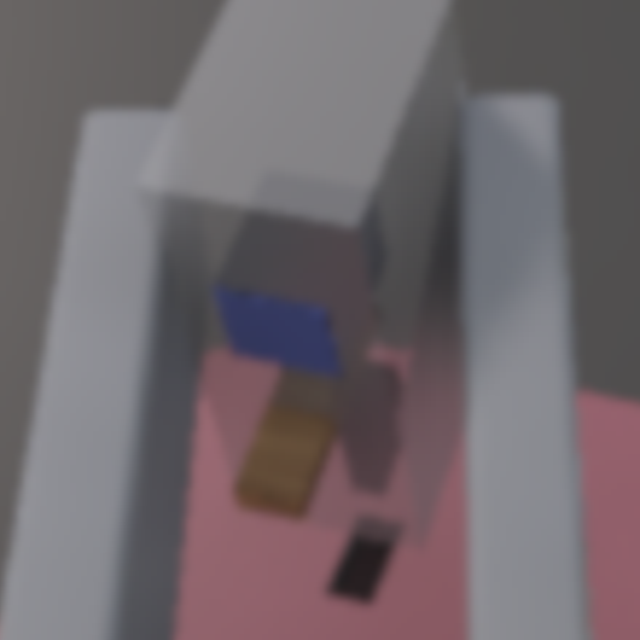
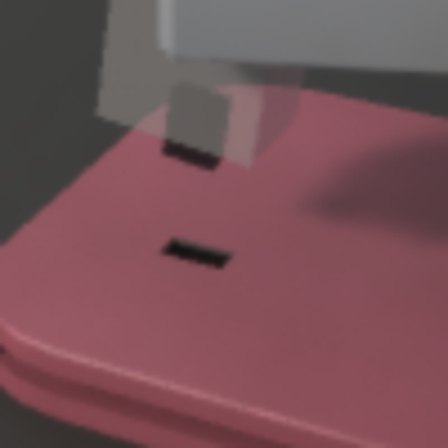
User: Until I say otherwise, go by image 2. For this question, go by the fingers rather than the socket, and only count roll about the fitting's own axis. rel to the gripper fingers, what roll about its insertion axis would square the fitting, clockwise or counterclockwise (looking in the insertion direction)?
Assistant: counterclockwise
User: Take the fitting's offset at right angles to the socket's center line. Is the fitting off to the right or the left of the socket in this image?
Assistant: The left
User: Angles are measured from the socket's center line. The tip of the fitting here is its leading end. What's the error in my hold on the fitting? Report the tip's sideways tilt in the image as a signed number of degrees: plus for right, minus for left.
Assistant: -6°
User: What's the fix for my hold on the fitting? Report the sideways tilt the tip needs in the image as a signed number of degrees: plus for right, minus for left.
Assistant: 6°
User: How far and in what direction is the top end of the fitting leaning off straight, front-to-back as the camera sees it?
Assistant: 3° toward the camera
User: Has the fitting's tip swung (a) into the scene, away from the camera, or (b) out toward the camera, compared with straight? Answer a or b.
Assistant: a
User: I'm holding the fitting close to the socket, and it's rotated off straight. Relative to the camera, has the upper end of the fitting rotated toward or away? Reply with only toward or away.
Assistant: toward
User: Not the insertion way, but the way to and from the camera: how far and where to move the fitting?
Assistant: 2.2 mm closer to the camera
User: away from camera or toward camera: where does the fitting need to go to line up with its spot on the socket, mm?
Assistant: toward camera, 2.2 mm
